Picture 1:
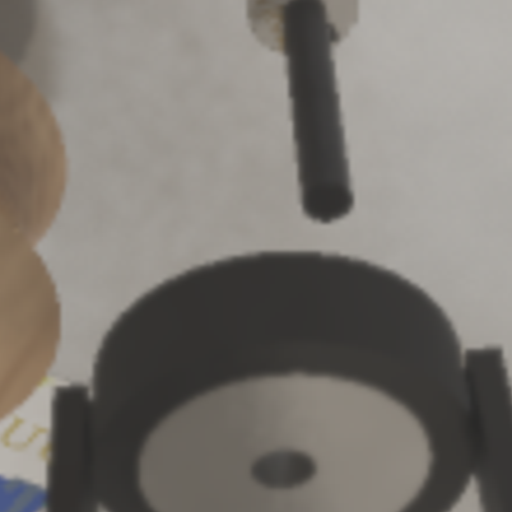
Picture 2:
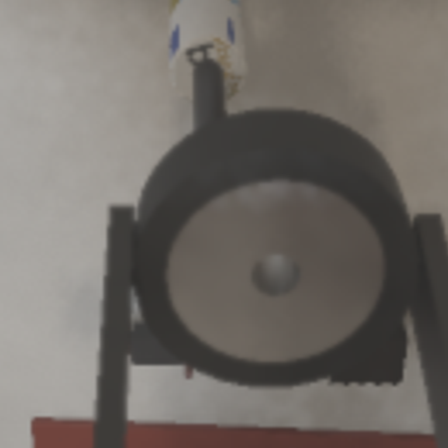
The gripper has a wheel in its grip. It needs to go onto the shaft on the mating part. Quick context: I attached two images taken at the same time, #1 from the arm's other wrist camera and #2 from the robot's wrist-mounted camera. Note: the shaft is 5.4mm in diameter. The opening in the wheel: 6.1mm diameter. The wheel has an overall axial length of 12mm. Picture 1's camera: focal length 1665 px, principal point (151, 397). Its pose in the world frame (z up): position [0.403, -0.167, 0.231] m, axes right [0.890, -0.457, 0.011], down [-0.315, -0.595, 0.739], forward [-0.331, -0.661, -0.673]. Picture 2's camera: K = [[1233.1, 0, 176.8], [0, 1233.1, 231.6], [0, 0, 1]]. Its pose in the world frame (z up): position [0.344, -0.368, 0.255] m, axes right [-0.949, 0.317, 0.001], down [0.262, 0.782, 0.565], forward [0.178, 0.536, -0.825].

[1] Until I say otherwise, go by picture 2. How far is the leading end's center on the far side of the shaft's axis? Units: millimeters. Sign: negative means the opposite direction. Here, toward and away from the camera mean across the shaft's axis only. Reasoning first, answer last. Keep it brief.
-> Picture 2: leading end at (269, 226), shaft at (212, 176)
Picture 1: leading end at (275, 374), shaft at (327, 202)
Let g be the gap along the axis, d the offset away from picture 2's camera, and s the offset to the right in picture 2
s ≈ 7.3 mm
In picture 2 it looks 7.0 mm out along the axis: 0.53 g + 0.85 d - 0.03 s = 7.0
In picture 1 it looks 15.7 mm out along the axis: 0.66 g - 0.75 d + 0.06 s = 15.7
Solving: g = 19.2 mm, d = -3.5 mm
Answer: -3.5
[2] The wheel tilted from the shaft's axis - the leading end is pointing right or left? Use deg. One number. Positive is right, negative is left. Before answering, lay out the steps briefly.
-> Leading end at (269, 226)
10 mm back along its center line: (274, 268)
If it were straight, that would be at (274, 271)
The difference has a component of 0.5 px right
At about 8.02 px/mm, that's 0.5 / 8.02 = 0.1 mm
Its tail end leans asin(0.1 / 10) = 1° that way, so its leading end points left
Answer: -1
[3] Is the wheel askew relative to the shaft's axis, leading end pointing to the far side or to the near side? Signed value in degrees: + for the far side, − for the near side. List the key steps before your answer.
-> Leading end at (269, 226)
10 mm back along its center line: (274, 268)
If it were straight, that would be at (274, 271)
The difference has a component of 3.0 px to the near side
At about 6.44 px/mm, that's 3.0 / 6.44 = 0.5 mm
Its tail end leans asin(0.5 / 10) = 3° that way, so its leading end points to the far side
Answer: 3
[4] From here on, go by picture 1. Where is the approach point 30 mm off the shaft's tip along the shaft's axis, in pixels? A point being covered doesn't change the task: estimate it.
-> (355, 422)
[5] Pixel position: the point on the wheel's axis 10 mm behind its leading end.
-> (282, 455)
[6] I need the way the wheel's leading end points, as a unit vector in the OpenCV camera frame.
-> [-0.02, -0.77, 0.64]
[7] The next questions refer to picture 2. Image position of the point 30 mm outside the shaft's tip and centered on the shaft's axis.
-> (218, 301)
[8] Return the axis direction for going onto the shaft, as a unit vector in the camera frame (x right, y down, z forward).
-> [0.00, -0.56, 0.83]
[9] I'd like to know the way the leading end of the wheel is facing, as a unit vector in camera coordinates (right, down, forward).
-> [0.00, -0.53, 0.85]
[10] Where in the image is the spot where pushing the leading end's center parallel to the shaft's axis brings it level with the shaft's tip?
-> (261, 152)
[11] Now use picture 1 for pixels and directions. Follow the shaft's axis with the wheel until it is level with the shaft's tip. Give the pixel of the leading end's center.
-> (264, 239)
